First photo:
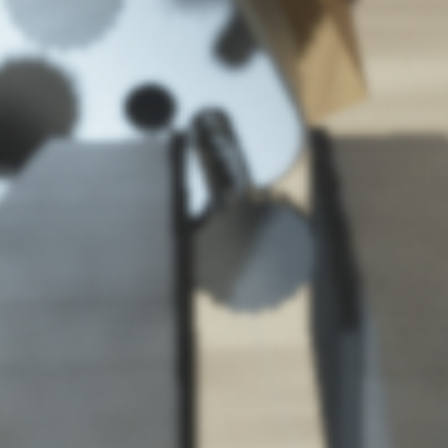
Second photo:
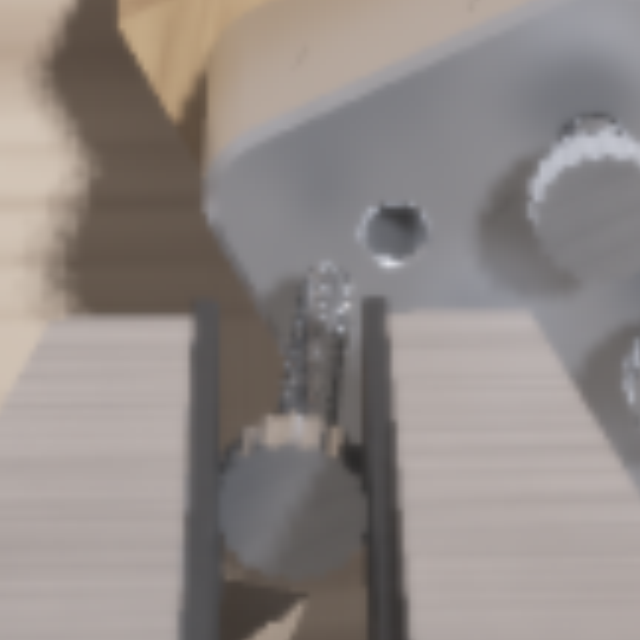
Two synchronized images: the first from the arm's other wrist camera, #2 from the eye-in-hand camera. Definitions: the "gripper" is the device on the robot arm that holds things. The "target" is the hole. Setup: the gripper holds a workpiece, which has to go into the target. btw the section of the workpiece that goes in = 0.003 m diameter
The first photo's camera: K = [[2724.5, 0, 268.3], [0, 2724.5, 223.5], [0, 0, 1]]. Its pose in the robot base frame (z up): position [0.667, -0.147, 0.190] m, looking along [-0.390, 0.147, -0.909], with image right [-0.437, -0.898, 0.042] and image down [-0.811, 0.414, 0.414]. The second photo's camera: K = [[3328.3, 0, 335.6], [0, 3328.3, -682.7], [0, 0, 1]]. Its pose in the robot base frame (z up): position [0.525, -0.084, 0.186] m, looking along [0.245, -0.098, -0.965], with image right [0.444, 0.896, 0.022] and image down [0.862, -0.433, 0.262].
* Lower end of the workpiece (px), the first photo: (209, 125)
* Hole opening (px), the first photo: (150, 108)
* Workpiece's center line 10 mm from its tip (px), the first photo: (231, 192)
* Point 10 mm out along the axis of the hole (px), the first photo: (150, 172)
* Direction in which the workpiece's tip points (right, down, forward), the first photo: [-0.15, -0.42, 0.90]
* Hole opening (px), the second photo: (395, 233)
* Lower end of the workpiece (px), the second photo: (327, 289)
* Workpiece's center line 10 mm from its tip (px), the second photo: (309, 401)
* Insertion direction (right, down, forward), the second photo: [-0.02, -0.26, 0.96]
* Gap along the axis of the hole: 4.3 mm
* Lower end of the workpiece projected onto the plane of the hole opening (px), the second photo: (325, 244)
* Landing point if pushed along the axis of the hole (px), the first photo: (208, 99)
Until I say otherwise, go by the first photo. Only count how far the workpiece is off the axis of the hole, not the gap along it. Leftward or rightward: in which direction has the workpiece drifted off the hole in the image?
Rightward
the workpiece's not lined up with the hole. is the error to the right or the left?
to the right
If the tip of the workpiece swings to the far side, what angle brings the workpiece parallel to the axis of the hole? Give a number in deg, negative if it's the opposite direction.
1
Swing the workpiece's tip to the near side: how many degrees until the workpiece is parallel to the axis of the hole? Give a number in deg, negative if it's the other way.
-1
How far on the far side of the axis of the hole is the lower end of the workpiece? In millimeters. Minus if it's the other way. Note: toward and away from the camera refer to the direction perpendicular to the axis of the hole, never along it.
-0.5
